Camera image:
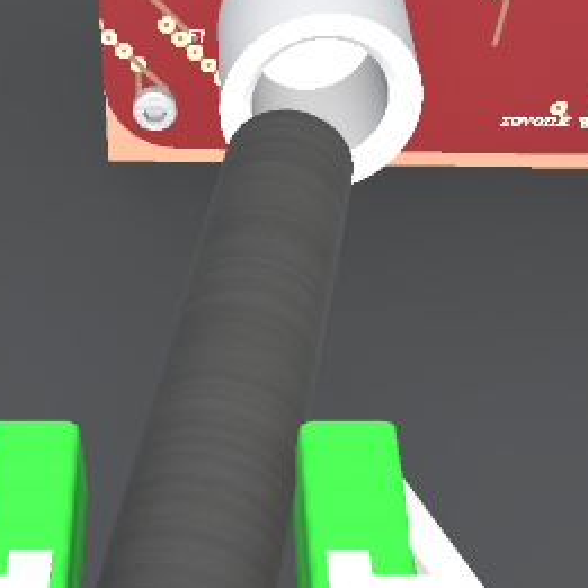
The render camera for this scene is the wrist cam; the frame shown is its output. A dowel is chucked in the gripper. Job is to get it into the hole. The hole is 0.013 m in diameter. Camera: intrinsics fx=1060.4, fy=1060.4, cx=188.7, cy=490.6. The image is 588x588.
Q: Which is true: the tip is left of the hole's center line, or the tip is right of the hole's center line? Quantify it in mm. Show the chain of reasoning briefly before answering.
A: Tip at x=288, y=166, hole at x=320, y=109
Gap along the axis ≈ 8.3 mm
Pushed straight in, it lands at x=283, y=111
Its miss has a component of 36.6 px left
Scale that way ≈ 10.69 px/mm
Offset = 36.6 / 10.69 = 3.4 mm
Answer: Left, 3.4 mm
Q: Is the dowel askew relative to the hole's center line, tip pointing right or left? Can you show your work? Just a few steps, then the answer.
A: Tip at x=288, y=166
30 mm back along its center line: x=228, y=418
If it were straight, that would be at x=311, y=423
The difference has a component of 81.8 px left
At about 13.59 px/mm, that's 81.8 / 13.59 = 6.0 mm
Its tail end leans asin(6.0 / 30) = 12° that way, so its tip points right
Answer: Right
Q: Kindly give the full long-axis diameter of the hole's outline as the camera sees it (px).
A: 140 px
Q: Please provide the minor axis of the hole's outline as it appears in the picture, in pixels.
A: 118 px
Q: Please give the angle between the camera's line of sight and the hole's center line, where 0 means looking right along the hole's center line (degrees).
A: 35°
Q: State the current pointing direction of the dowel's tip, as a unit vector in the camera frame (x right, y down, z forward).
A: [0.20, -0.80, 0.57]
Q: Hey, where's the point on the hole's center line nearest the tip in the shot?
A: x=327, y=164
